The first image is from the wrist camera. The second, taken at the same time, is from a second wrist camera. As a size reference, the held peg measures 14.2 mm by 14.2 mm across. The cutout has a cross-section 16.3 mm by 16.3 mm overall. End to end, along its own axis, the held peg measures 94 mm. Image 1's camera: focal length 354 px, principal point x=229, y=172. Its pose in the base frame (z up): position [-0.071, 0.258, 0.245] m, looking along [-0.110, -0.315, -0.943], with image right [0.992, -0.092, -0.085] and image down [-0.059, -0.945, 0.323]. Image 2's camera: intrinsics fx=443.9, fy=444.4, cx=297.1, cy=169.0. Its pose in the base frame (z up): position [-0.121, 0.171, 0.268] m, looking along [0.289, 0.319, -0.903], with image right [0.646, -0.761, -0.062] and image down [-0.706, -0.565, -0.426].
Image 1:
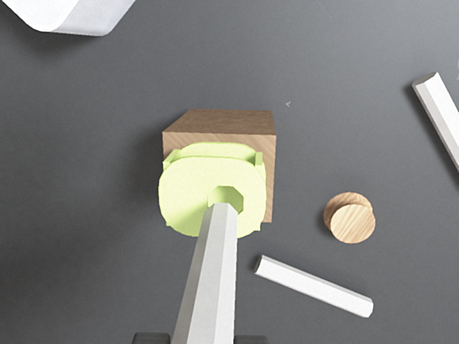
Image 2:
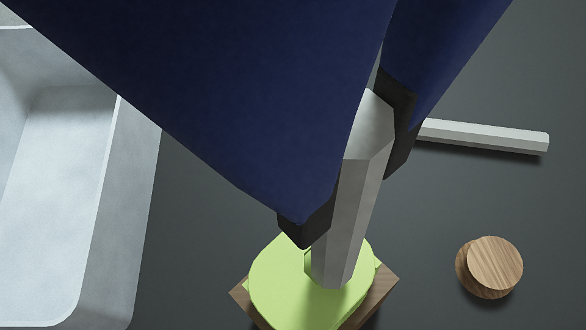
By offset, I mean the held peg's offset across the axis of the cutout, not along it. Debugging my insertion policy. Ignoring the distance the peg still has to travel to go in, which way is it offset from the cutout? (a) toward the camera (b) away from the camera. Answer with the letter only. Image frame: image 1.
b

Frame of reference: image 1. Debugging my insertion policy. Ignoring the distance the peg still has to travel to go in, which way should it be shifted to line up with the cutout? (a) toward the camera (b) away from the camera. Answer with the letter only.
a

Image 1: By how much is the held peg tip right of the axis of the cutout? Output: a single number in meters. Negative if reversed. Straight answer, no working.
0.000

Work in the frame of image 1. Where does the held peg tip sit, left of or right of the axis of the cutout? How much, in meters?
0.000 m

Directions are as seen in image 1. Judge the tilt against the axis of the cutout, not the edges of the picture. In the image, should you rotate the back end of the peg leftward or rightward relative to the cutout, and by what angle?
Leftward, 3°

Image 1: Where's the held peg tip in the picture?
x=221, y=218

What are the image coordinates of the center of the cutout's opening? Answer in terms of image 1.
x=225, y=202

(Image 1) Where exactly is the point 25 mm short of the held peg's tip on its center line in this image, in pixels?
x=216, y=248

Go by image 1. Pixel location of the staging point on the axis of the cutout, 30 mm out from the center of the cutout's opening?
x=217, y=236

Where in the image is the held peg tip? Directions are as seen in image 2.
x=331, y=268

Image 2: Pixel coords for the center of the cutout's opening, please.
x=325, y=262

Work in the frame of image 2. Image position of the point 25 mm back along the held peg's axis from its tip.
x=334, y=247

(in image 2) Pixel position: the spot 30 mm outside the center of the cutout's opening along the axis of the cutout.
x=325, y=240

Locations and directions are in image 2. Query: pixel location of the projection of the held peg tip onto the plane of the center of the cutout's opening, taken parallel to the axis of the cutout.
x=331, y=273

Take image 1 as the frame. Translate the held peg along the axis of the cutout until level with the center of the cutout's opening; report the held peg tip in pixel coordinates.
x=222, y=211

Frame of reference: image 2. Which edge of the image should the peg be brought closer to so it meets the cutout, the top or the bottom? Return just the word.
top

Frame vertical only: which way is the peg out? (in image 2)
Toward the bottom

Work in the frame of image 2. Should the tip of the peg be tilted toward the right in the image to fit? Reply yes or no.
yes

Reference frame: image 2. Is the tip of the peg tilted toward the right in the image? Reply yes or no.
no
